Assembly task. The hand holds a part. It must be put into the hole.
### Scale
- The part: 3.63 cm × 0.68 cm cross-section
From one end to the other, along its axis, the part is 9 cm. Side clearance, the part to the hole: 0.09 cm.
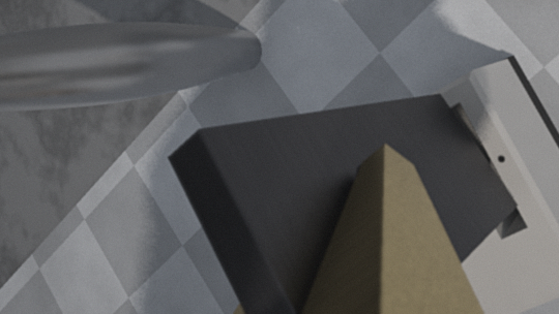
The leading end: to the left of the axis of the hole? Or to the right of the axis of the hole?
Left
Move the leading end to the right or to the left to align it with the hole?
Right
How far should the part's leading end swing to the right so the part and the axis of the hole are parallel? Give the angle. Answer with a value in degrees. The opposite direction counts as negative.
-1
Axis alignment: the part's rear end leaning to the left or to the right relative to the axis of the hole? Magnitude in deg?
Left, 1°
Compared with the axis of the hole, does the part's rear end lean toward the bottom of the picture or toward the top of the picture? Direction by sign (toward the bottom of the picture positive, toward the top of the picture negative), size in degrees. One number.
-5
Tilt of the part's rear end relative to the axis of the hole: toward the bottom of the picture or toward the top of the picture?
Up
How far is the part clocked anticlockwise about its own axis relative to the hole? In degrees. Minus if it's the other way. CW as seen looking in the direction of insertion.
+9
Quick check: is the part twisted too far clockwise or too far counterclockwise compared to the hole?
counterclockwise
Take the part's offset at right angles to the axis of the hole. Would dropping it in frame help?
Yes
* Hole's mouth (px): [480, 169]
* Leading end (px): [468, 154]
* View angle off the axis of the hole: 22°
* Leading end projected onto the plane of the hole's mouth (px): [471, 152]
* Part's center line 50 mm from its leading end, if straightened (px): [390, 215]
